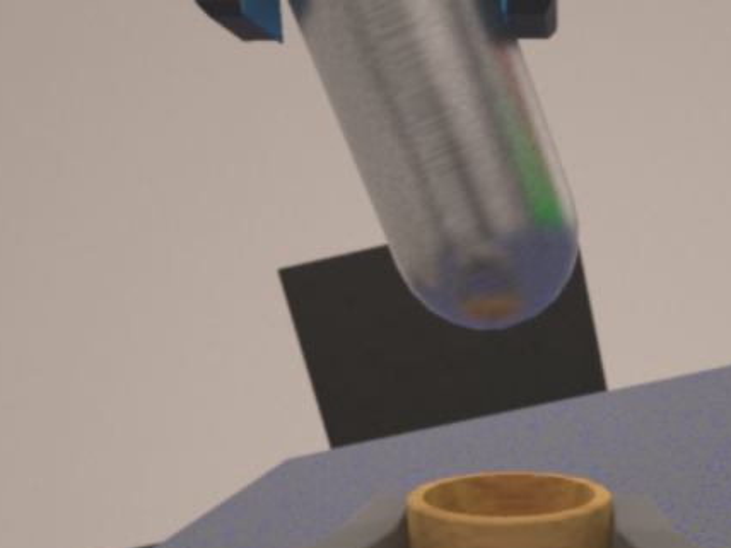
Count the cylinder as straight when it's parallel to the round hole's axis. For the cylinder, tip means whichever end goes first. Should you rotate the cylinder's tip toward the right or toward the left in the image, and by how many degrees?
Toward the left, 21°

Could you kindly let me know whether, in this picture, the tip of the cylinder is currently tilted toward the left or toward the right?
The tip is tilted toward the right.

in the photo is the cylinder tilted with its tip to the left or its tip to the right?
right

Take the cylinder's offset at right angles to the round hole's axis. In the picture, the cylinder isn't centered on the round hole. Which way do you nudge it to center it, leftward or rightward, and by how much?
Leftward, 2.2 mm

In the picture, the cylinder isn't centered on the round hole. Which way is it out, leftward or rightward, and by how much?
Rightward, 2.2 mm
